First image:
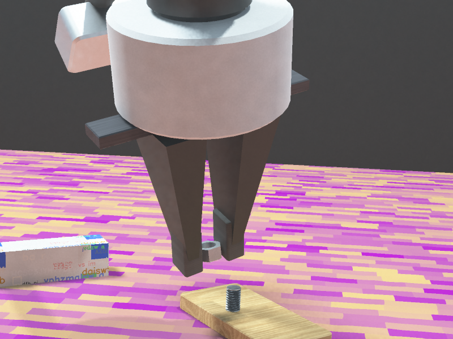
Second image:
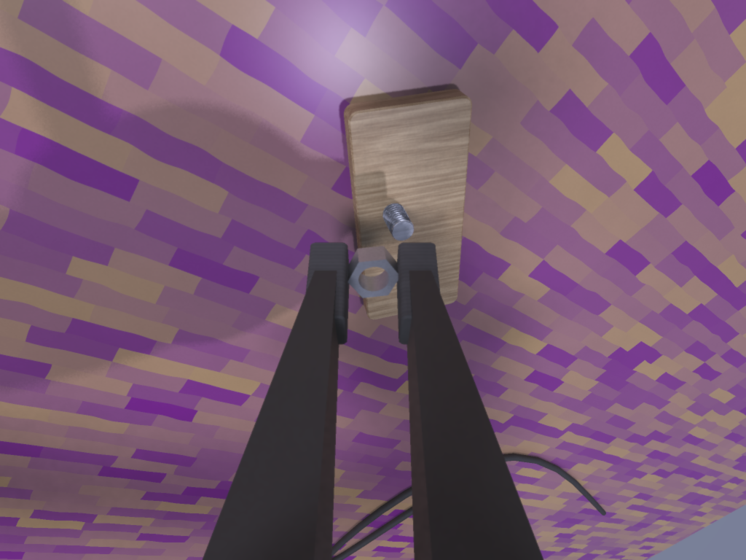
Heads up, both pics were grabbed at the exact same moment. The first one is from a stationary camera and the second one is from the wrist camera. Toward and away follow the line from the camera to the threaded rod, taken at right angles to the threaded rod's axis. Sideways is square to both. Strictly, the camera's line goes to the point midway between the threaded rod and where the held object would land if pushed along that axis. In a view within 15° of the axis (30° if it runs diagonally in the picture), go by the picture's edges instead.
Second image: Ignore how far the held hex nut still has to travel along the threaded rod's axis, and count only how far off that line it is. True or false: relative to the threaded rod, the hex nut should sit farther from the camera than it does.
True

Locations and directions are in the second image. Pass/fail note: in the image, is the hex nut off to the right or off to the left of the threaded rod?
Off to the left

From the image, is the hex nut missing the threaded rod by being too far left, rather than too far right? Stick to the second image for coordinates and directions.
Yes

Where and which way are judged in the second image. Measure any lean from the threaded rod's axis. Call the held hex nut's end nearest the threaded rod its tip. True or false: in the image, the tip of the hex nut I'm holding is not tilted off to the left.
True

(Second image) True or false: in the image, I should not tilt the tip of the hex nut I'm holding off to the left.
False

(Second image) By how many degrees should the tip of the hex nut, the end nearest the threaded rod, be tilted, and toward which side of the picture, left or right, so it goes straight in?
8° to the left
